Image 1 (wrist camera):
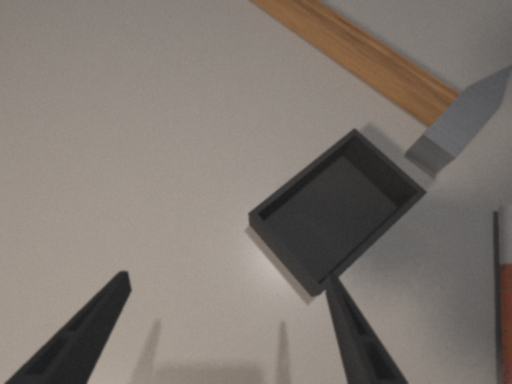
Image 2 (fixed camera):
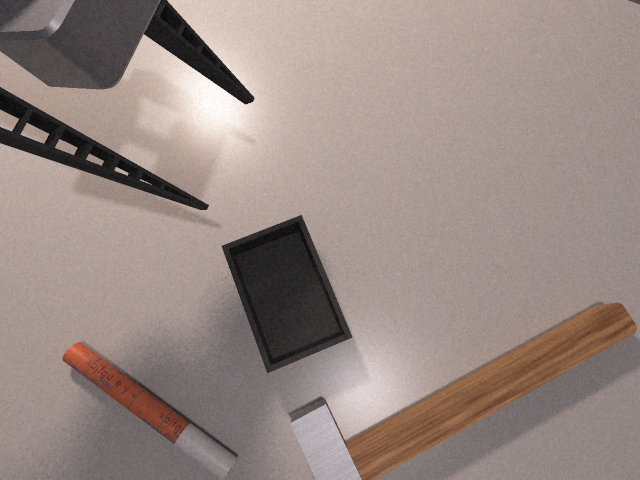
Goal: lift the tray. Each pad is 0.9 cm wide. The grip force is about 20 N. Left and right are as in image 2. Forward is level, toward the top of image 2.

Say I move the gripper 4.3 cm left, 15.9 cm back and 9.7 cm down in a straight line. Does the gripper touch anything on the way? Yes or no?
Yes
